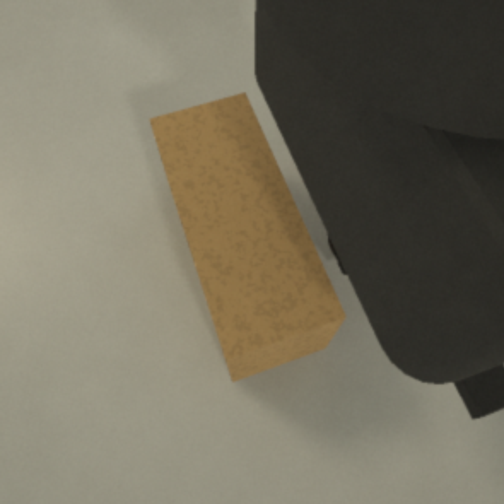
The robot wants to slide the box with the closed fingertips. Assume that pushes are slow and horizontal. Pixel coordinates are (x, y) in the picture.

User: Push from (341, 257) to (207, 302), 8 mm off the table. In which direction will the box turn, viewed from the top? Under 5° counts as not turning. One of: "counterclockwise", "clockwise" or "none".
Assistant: clockwise
